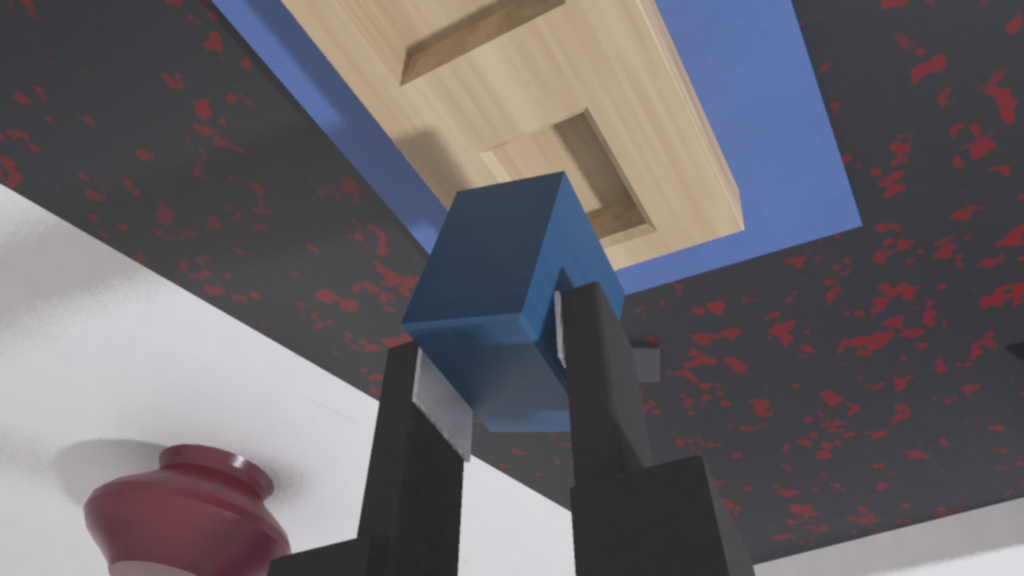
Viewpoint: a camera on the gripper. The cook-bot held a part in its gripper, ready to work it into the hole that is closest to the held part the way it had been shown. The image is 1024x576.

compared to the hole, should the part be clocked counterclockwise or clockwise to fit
counterclockwise

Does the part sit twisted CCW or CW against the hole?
It sits twisted 6° CW.

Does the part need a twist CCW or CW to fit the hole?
It needs a 6° twist CCW.

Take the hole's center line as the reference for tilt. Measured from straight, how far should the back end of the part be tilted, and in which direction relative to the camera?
5°, toward the camera

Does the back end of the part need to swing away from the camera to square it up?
No

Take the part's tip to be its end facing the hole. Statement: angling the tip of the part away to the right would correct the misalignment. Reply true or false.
false

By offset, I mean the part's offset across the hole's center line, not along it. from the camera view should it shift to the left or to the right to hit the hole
to the right

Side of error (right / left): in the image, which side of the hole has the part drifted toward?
Left

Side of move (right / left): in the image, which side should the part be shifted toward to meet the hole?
Right

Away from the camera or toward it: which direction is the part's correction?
Away from the camera.

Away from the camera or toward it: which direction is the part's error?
Toward the camera.
